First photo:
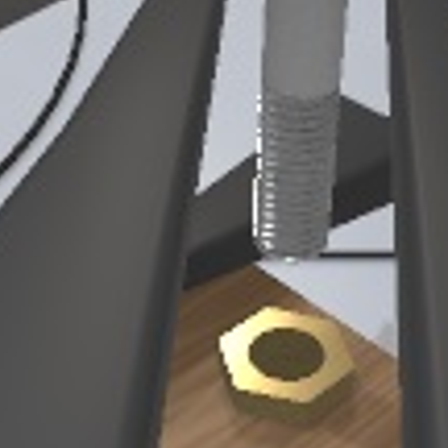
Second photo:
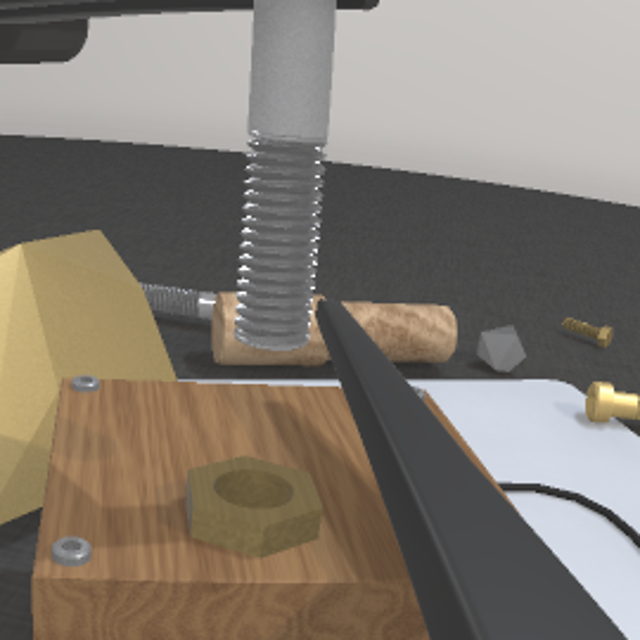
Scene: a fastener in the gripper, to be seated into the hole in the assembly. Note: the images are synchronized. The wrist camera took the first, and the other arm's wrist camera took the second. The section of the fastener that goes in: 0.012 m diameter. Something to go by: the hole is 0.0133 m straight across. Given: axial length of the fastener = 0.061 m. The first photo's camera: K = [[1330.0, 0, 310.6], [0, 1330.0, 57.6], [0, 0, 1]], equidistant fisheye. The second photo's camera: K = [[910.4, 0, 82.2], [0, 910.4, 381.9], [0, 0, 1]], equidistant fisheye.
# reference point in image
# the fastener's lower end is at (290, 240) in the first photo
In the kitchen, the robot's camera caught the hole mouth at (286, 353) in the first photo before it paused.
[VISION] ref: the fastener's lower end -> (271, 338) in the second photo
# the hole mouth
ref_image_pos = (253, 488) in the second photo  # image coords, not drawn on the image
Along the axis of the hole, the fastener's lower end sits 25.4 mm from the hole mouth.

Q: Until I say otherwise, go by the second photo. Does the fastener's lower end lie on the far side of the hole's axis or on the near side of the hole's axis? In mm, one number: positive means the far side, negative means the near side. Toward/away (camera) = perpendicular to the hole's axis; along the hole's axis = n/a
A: 1
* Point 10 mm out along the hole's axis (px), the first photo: (289, 310)
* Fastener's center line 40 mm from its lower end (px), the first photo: (304, 21)
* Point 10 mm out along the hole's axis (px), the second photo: (260, 432)
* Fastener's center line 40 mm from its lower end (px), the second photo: (291, 72)
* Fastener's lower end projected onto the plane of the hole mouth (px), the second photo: (255, 486)
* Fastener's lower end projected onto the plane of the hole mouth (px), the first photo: (282, 354)

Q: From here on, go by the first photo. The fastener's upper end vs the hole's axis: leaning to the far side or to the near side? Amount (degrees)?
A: 0 degrees
